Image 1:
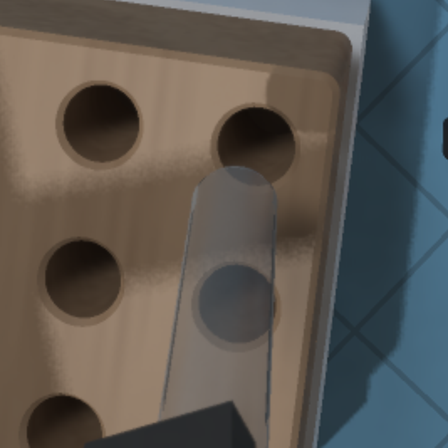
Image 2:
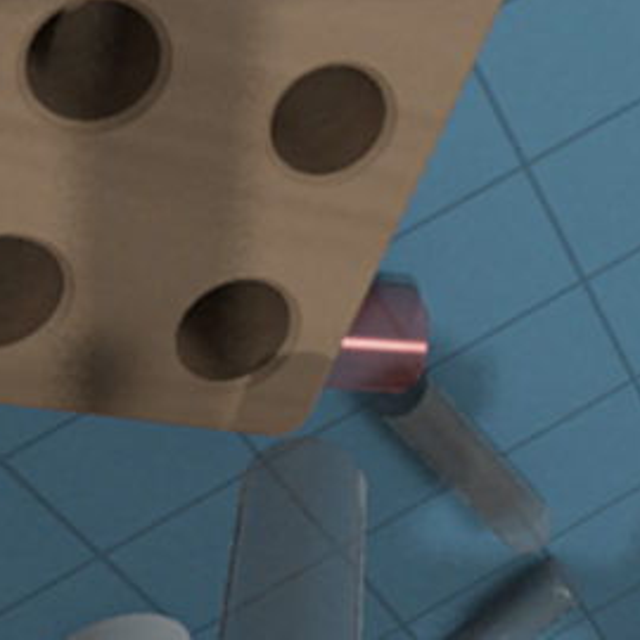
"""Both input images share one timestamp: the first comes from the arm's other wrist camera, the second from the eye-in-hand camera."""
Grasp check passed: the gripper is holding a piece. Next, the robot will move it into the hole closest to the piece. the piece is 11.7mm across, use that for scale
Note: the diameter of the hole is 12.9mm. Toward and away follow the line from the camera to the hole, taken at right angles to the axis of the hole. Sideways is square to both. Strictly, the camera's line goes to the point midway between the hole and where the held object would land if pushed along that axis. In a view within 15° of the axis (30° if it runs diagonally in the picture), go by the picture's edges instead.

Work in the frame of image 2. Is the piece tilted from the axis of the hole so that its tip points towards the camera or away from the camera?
Away

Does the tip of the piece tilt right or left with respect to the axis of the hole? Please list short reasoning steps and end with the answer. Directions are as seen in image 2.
Tip at (304, 482)
10 mm back along its center line: (296, 563)
If it were straight, that would be at (339, 558)
The difference has a component of 41.4 px left
At about 11.84 px/mm, that's 41.4 / 11.84 = 3.5 mm
Its tail end leans asin(3.5 / 10) = 20° that way, so its tip points right
So: Right

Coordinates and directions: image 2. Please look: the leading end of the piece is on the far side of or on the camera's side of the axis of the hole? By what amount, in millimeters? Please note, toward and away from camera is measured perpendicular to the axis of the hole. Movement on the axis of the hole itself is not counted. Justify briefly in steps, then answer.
Image 2: tip at (304, 482), hole at (236, 336)
Image 1: tip at (235, 197), hole at (255, 148)
Let g be the gap along the axis, d the offset away from image 2's camera, and s the offset to the right in image 2
s ≈ 0.0 mm
In image 2 it looks 14.9 mm out along the axis: 0.63 g + 0.78 d = 14.9
In image 1 it looks 6.9 mm out along the axis: 0.35 g - 0.83 d - 0.43 s = 6.9
Solving: g = 22.3 mm, d = 1.1 mm
So: Far side, 1.1 mm

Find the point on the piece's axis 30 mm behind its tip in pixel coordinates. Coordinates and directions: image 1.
(216, 394)

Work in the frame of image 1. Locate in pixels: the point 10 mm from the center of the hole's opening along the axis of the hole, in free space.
(244, 170)

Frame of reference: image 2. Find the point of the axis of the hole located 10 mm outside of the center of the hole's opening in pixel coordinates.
(262, 393)

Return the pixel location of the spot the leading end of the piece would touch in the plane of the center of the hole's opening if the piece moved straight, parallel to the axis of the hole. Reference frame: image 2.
(239, 343)

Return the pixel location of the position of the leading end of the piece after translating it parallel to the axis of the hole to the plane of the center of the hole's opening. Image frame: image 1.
(260, 144)
